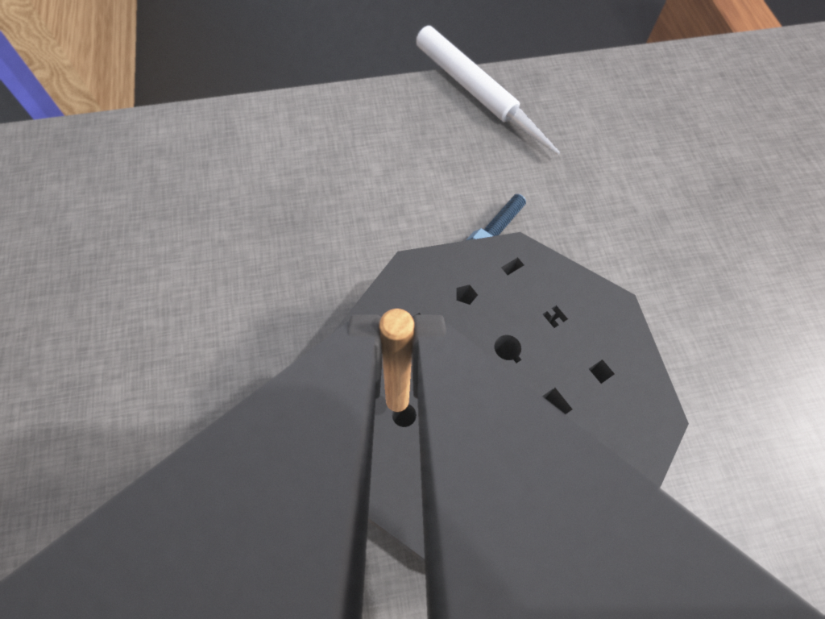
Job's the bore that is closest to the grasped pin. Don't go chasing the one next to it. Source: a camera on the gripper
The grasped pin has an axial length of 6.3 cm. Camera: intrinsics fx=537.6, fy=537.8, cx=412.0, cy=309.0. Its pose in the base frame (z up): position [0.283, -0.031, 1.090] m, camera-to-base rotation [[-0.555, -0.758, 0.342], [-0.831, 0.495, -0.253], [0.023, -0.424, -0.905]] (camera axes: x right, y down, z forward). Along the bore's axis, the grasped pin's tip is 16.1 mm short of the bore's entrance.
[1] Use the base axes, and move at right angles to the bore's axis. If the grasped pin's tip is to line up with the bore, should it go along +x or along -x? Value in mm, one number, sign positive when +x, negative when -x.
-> -2

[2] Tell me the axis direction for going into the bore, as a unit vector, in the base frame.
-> [0.00, 0.00, -1.00]

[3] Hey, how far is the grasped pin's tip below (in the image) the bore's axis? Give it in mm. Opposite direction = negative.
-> -1

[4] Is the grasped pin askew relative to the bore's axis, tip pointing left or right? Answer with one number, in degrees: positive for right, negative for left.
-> 0

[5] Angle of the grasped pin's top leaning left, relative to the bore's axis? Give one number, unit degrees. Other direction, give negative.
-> 0

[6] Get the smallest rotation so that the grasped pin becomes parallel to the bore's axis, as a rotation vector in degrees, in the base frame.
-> [0, 0, 0]

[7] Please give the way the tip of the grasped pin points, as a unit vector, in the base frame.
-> [0.00, 0.00, -1.00]
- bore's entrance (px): [404, 415]
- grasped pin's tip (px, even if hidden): [397, 401]
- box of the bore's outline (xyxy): [392, 403, 416, 427]
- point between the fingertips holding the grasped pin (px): [397, 340]
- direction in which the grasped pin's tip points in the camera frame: [-0.02, 0.42, 0.91]
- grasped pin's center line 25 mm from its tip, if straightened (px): [397, 377]
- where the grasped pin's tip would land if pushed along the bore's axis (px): [397, 413]
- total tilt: 0 degrees
